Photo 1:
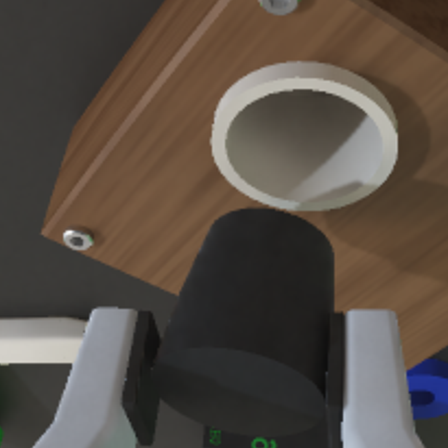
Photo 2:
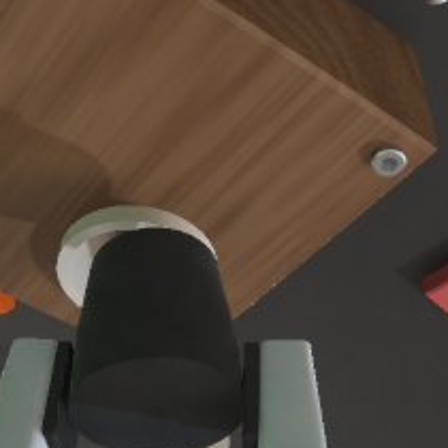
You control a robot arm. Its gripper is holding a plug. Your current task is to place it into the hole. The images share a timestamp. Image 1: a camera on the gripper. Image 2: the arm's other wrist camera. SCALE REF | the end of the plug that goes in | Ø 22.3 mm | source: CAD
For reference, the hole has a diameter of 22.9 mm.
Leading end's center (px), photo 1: (270, 250)
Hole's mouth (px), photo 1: (304, 149)
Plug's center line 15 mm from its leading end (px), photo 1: (250, 334)
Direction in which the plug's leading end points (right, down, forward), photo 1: [0.15, -0.75, 0.64]
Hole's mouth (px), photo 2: (135, 277)
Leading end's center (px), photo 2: (154, 272)
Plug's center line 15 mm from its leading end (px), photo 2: (156, 352)
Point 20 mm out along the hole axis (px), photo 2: (122, 375)
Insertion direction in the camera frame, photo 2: [0.05, -0.73, 0.68]
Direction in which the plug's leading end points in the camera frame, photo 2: [-0.07, -0.72, 0.69]
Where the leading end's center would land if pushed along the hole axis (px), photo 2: (159, 228)
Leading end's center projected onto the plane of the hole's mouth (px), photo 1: (274, 203)
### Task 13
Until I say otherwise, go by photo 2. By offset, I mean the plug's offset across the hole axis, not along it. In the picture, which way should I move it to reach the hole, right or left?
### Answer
left
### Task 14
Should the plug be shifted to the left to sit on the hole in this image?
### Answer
Yes
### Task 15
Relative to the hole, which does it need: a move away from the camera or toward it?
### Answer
away
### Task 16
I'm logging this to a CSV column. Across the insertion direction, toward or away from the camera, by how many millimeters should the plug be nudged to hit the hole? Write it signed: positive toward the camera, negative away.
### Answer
-13
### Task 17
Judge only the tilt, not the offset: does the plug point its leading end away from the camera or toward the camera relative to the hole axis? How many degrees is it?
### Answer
Away, 2°
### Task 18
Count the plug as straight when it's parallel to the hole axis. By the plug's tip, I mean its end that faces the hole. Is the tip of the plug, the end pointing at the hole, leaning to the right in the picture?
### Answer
No
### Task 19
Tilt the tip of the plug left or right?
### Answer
Right
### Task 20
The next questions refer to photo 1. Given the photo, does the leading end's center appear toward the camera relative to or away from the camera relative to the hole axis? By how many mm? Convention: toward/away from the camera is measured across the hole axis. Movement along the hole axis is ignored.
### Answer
Away, 12 mm
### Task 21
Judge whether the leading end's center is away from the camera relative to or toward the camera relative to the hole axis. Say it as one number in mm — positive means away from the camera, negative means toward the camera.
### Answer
12
